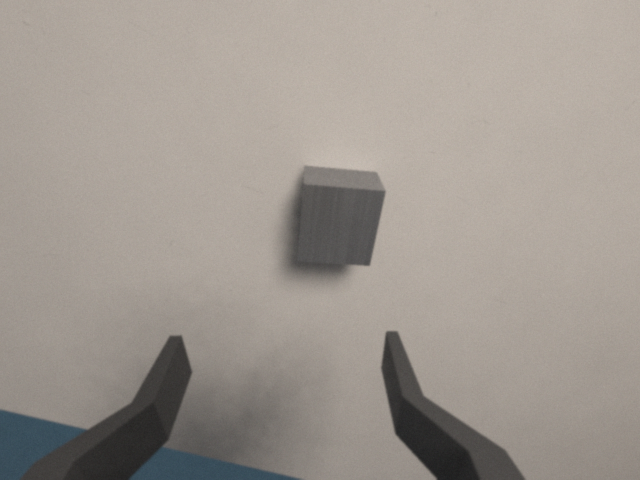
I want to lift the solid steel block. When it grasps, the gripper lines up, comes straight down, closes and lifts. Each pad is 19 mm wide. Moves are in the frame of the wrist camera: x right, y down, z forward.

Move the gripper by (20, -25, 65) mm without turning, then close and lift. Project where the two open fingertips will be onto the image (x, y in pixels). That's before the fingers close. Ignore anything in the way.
(271, 267) and (397, 265)

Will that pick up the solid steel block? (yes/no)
no

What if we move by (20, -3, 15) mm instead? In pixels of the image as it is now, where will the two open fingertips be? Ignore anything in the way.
(254, 334) and (428, 331)

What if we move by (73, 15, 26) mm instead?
(384, 369) and (544, 365)
